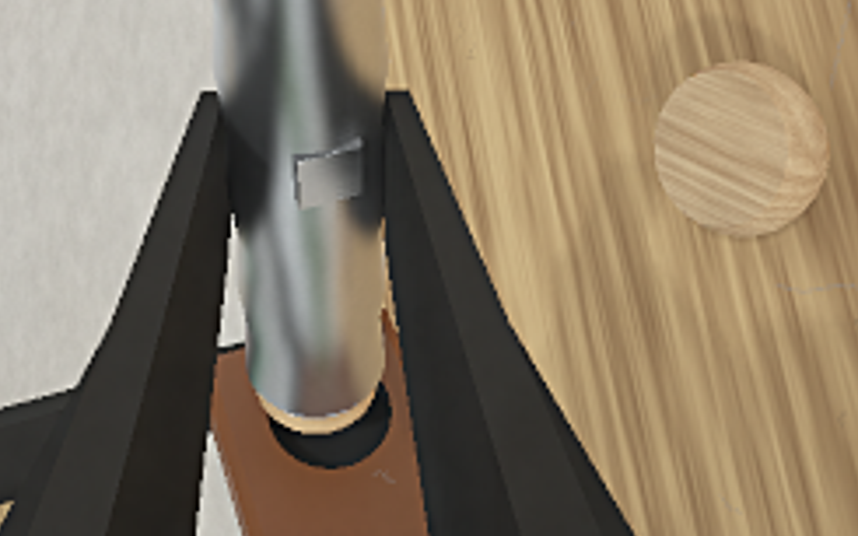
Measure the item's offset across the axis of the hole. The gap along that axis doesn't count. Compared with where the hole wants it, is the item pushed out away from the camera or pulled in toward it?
Pushed out
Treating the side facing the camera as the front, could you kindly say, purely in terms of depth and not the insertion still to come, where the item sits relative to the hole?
Behind it
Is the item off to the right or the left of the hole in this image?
The left
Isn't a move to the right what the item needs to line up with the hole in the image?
Yes
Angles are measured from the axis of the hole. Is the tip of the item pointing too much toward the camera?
Yes
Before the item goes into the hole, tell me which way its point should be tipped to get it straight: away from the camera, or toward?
Away
